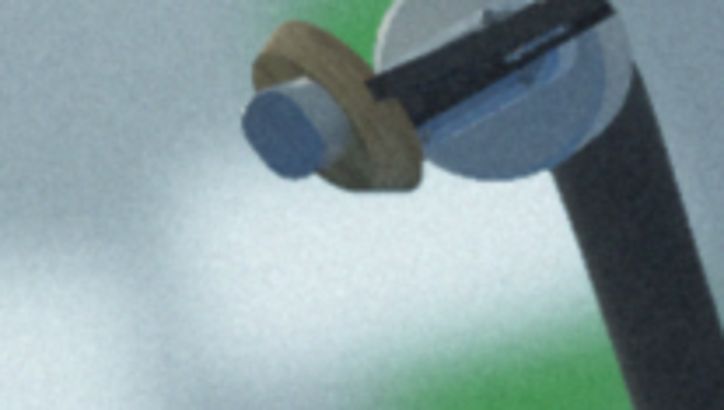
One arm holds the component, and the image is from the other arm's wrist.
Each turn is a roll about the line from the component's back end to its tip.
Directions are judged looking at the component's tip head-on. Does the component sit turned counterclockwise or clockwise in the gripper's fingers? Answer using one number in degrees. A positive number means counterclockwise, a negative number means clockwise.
9
